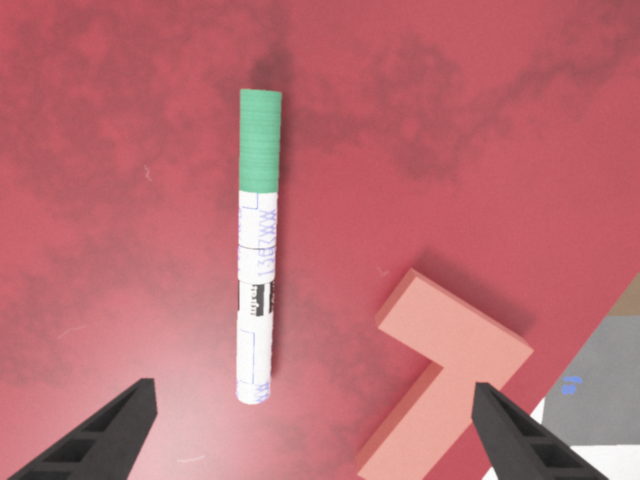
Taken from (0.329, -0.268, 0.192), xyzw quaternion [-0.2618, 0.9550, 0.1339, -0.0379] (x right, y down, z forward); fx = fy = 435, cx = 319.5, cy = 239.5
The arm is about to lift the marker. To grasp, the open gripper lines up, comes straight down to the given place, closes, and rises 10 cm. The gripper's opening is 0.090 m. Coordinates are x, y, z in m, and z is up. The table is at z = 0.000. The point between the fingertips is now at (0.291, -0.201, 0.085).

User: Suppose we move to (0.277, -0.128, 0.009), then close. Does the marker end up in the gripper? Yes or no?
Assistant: No

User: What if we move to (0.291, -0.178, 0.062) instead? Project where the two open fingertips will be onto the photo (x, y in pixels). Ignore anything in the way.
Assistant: (152, 403) and (411, 406)

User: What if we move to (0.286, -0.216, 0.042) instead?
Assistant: (226, 298) and (467, 301)

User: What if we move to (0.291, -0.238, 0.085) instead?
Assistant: (214, 293) and (554, 297)

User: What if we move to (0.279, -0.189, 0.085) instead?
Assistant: (175, 445) and (480, 448)

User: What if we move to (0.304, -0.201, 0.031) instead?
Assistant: (175, 296) and (400, 299)

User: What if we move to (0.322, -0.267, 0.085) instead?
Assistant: (153, 132) and (531, 138)

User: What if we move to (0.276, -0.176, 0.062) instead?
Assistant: (187, 427) and (442, 430)

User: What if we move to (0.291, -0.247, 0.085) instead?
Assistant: (230, 265) and (577, 269)
